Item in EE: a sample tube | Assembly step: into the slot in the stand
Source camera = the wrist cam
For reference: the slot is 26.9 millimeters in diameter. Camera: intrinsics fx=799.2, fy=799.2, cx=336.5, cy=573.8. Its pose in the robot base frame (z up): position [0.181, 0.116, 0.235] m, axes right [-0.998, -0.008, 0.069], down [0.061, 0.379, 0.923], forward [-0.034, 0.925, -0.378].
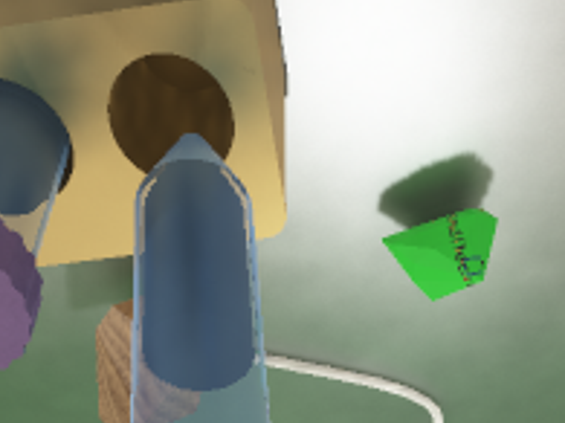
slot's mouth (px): (171, 122)
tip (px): (192, 145)
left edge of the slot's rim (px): (107, 104)
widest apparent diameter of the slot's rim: 138 px
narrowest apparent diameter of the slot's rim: 118 px
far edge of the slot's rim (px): (164, 181)
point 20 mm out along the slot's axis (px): (164, 169)
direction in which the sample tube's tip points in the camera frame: [-0.10, -0.88, 0.46]
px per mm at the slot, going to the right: 4.9
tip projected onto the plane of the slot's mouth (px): (194, 130)
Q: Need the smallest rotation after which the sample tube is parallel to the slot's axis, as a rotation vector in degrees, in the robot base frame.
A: [9, 3, 1]
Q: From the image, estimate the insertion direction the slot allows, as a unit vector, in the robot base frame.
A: [-0.02, 0.24, -0.97]
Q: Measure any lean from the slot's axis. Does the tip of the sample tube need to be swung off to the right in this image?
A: Yes.
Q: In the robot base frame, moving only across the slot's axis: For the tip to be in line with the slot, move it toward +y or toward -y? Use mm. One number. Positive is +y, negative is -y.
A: -1.7
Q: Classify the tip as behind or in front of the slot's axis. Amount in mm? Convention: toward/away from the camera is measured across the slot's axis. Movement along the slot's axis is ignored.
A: behind, 0.4 mm
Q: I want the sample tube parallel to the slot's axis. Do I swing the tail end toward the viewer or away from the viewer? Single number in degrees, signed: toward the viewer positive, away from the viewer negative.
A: +7
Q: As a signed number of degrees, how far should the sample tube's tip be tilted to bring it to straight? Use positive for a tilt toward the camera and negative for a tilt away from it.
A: -7°
